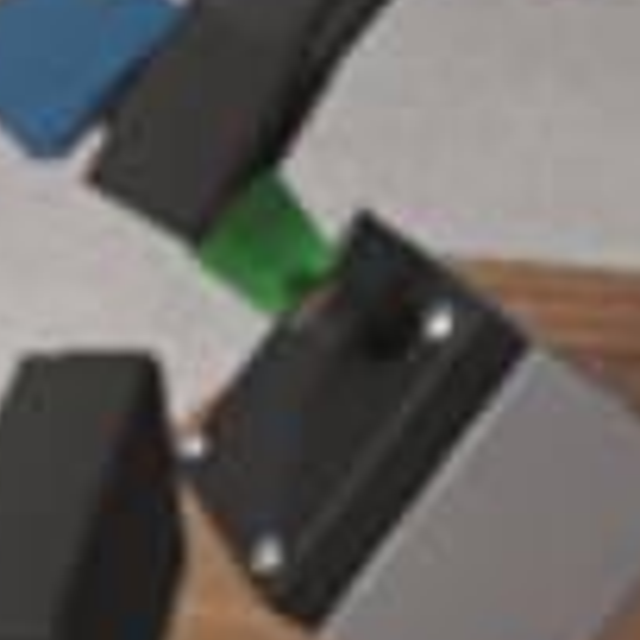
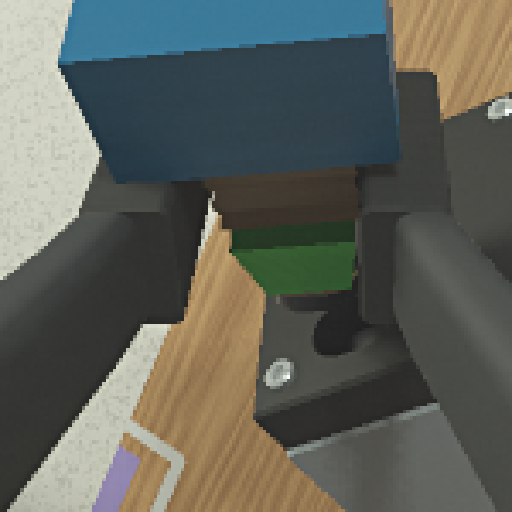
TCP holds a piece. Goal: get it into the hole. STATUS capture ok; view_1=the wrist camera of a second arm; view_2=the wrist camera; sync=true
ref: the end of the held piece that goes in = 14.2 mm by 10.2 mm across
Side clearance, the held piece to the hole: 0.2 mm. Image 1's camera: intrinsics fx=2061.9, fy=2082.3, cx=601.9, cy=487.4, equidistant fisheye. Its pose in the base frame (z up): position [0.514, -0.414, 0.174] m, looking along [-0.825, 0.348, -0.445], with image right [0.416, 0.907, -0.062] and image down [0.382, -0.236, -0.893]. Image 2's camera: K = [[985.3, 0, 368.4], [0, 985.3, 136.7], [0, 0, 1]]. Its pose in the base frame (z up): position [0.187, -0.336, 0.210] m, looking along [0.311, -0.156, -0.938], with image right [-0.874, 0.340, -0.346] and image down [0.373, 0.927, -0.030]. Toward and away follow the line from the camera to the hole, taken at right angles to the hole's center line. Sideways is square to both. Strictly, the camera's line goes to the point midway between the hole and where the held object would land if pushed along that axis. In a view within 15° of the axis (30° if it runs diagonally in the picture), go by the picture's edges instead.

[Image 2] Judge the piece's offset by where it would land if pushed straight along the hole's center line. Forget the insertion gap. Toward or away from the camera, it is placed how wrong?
Too far away from the camera
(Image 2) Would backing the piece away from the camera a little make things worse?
Yes
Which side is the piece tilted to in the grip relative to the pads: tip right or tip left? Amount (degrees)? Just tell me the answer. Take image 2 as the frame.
right, 6°
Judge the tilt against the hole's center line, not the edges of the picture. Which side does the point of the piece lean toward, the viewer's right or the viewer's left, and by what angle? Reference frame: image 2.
The viewer's left, 14°
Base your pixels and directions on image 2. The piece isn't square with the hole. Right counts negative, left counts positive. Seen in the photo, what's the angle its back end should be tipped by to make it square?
14°
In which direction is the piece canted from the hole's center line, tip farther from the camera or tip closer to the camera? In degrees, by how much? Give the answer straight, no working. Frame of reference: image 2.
farther, 21°
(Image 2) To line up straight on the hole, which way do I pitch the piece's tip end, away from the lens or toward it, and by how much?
Toward the lens, 21°
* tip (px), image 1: [342, 327]
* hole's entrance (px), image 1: [390, 330]
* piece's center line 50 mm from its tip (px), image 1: [100, 70]
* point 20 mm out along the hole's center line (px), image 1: [286, 256]
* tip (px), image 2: [317, 284]
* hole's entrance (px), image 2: [352, 324]
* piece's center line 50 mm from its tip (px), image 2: [257, 59]
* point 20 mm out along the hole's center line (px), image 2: [284, 247]
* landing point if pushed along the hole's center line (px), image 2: [341, 311]
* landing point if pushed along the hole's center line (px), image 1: [380, 354]
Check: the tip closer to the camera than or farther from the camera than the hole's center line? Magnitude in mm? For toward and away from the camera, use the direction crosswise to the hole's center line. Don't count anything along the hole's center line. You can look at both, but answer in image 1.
closer, 2 mm
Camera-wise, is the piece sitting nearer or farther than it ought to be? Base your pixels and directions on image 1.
nearer
